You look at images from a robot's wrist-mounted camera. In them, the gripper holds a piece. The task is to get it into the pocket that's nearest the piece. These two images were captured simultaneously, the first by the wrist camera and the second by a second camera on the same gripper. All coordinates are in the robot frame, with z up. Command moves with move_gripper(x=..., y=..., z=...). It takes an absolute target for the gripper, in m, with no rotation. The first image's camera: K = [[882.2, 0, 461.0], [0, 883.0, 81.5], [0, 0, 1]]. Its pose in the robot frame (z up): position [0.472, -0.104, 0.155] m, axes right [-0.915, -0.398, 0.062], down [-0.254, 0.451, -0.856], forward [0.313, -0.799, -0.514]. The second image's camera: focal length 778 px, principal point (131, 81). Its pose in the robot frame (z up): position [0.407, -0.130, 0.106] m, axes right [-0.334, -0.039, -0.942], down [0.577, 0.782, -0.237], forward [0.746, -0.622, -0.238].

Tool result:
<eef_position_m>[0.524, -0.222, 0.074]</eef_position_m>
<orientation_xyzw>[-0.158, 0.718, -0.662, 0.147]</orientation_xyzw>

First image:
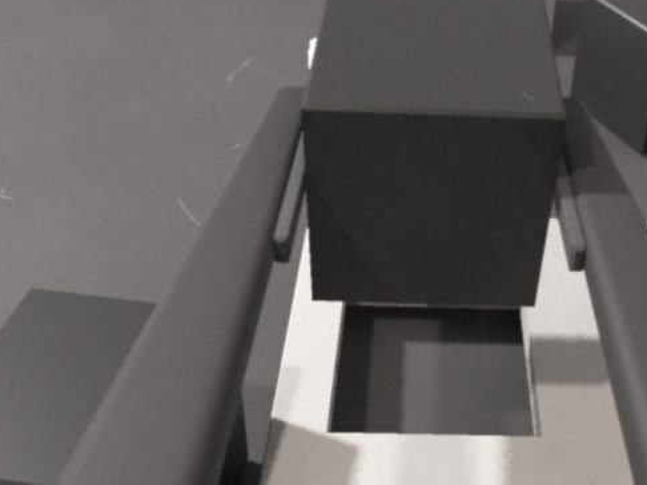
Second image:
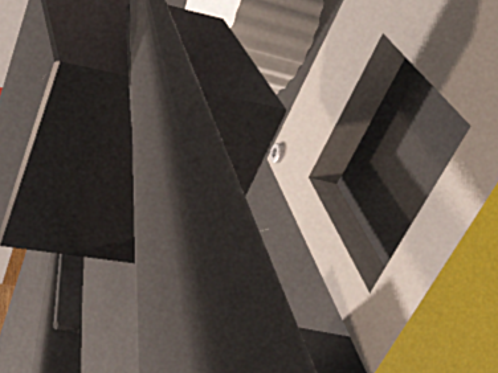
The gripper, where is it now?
[0.524, -0.222, 0.074]
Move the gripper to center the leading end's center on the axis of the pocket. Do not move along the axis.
move_gripper(x=0.522, y=-0.226, z=0.074)
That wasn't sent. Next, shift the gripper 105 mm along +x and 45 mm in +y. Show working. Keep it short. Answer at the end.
Now at [0.524, -0.222, 0.074]
Move by [0.105, 0.045, 0.000]
x: 0.524 + 0.105 = 0.629
y: -0.222 + 0.045 = -0.177
z: 0.074 + 0.000 = 0.074
Final answer: move_gripper(x=0.629, y=-0.177, z=0.074)
